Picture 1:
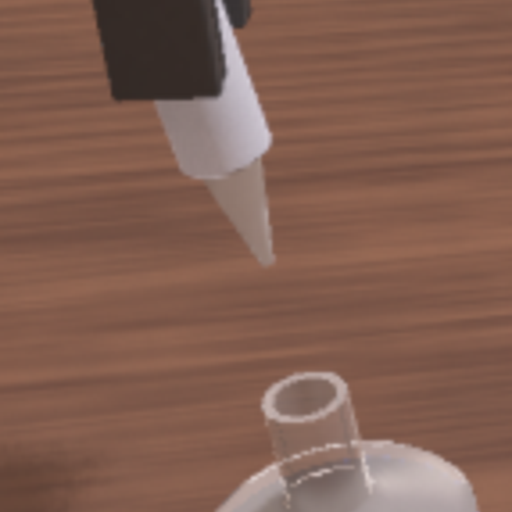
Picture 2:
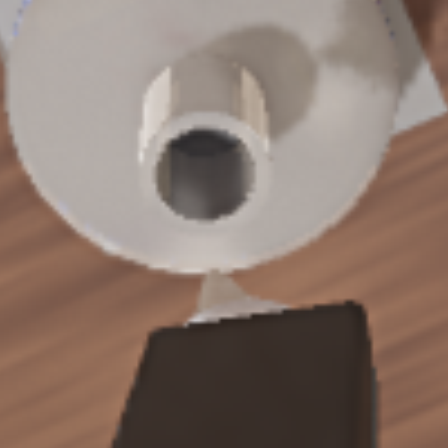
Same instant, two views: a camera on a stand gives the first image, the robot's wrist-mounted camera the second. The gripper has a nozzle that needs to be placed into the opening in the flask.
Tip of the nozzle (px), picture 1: [267, 262]
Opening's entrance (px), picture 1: [304, 396]
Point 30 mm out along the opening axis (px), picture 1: [264, 235]
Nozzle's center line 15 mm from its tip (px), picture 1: [235, 178]
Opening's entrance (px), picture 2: [205, 174]
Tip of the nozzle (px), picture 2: [215, 279]
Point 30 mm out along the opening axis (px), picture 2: [206, 300]
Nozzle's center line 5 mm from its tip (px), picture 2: [222, 302]
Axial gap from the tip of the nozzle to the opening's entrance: 24.8 mm
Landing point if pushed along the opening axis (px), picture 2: [212, 177]
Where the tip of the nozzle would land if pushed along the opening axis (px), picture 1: [300, 395]
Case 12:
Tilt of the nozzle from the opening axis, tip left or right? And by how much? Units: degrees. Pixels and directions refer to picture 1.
6° right
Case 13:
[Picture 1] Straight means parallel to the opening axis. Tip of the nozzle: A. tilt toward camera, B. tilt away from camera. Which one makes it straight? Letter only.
B
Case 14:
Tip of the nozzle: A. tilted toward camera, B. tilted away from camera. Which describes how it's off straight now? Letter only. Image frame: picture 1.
A
